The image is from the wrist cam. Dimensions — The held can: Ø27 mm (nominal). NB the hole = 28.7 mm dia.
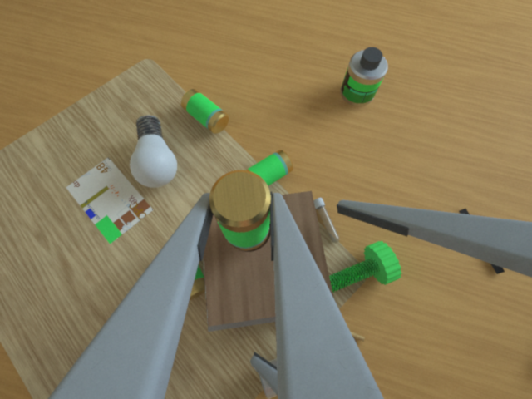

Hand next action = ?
Shift the held can 1.0 mm right and 1.7 mm away from the camera. Then slide it straight in.
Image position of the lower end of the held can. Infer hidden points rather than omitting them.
(246, 228)
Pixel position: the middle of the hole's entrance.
(248, 229)
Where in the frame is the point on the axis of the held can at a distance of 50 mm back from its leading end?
(240, 199)
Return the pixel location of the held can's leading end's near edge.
(250, 247)
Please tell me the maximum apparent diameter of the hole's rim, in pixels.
46 px
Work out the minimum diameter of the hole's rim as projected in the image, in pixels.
44 px
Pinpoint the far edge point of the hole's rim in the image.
(244, 207)
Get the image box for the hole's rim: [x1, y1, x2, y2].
[225, 207, 271, 251]
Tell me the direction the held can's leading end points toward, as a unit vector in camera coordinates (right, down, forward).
[0.00, 0.35, 0.94]
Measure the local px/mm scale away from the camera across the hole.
1.5
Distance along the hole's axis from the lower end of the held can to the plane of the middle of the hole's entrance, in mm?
7.8 mm
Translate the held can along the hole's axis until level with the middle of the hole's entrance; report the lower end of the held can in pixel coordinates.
(247, 232)
